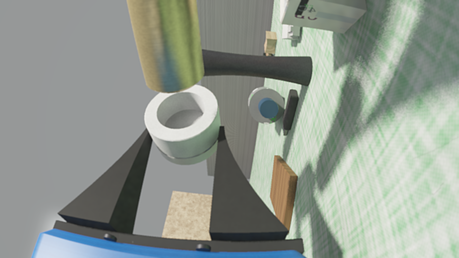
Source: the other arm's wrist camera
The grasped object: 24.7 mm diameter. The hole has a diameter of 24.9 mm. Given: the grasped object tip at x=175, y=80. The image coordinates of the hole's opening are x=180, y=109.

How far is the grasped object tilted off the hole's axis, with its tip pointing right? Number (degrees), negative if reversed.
-4
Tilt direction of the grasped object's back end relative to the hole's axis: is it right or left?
right
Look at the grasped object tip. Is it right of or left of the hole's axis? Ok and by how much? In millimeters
1.6 mm right
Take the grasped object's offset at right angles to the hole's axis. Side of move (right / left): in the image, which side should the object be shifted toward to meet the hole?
Left
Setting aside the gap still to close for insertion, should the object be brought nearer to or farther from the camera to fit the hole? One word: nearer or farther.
farther
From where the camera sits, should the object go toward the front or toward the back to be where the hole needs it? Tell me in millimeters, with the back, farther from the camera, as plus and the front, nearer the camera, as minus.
+4.0 mm
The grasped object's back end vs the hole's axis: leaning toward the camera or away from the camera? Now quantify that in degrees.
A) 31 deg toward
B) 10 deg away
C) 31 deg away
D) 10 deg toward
B
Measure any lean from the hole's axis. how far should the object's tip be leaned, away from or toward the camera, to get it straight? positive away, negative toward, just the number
+10°
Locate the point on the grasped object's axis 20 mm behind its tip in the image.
x=167, y=35
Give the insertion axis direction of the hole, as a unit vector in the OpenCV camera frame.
[0.05, 0.61, 0.79]
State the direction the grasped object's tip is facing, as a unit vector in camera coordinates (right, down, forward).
[0.04, 0.75, 0.66]
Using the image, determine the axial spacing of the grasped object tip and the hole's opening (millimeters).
21.8
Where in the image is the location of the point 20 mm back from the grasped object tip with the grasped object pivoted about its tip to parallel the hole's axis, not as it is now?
x=164, y=39
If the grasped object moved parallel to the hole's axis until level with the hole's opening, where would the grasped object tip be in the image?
x=185, y=114
